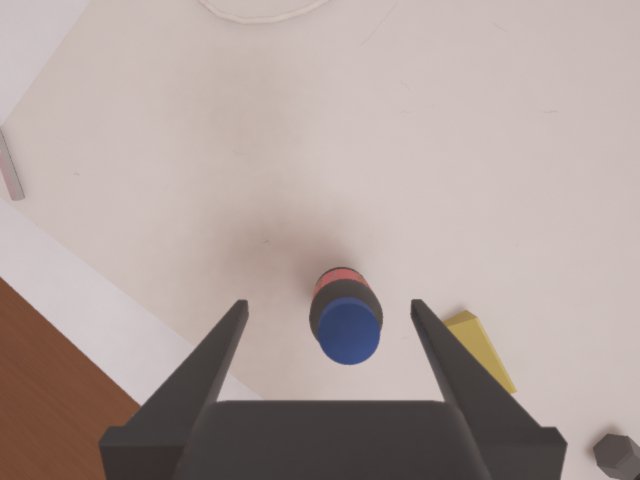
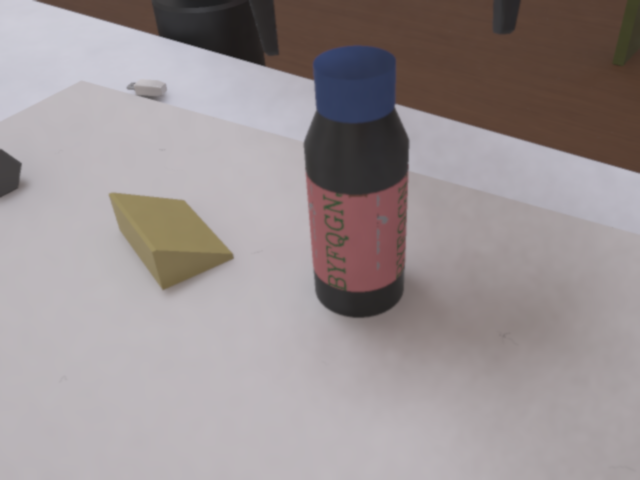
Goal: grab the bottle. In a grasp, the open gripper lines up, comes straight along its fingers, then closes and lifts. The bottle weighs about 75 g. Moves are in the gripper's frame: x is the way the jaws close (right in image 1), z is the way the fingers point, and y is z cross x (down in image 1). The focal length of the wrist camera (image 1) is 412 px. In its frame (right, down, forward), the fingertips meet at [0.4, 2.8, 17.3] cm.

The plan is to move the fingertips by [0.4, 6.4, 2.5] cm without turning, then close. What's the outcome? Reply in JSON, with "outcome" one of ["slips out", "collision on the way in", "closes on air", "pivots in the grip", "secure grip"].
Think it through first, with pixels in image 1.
Open fingertips: [273, 397] and [403, 397]
Their height above the table: 7.3 cm
Way in: clear.
Between the pads: nothing. They close 2.2 cm to the side of it.
Answer: {"outcome": "closes on air"}
